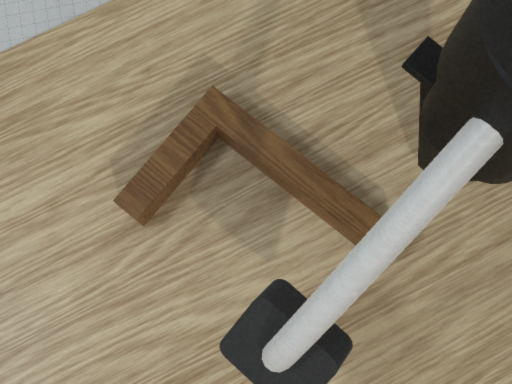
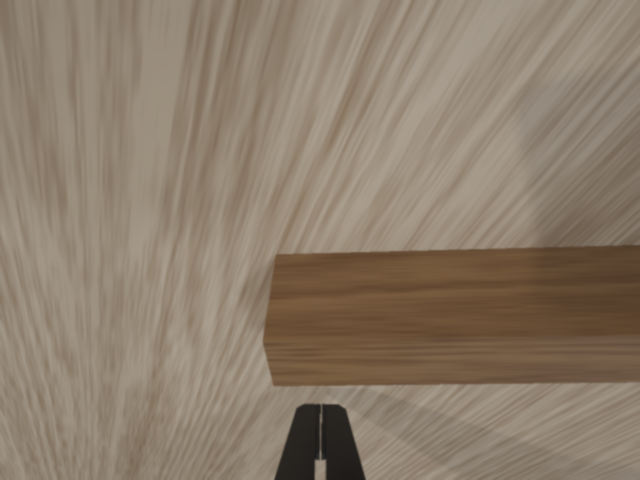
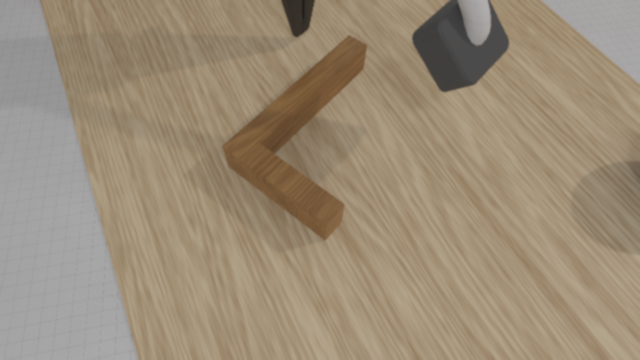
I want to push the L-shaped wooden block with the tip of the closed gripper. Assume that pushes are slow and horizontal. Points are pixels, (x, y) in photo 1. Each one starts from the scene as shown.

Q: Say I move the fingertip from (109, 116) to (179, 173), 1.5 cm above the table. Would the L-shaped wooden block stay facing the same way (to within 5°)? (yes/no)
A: no

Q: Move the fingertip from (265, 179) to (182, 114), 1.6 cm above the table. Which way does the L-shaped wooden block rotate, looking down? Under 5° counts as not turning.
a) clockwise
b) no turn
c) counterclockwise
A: b

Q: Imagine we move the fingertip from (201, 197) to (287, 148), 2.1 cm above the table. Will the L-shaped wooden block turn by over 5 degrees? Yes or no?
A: No

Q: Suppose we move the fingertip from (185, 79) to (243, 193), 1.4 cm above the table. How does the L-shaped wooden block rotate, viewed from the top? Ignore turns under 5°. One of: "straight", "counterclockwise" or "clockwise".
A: counterclockwise

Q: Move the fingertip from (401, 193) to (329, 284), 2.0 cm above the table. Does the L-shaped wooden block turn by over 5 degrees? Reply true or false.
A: true

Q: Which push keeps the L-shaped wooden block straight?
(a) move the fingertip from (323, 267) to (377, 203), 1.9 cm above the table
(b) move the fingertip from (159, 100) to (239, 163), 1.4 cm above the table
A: (b)
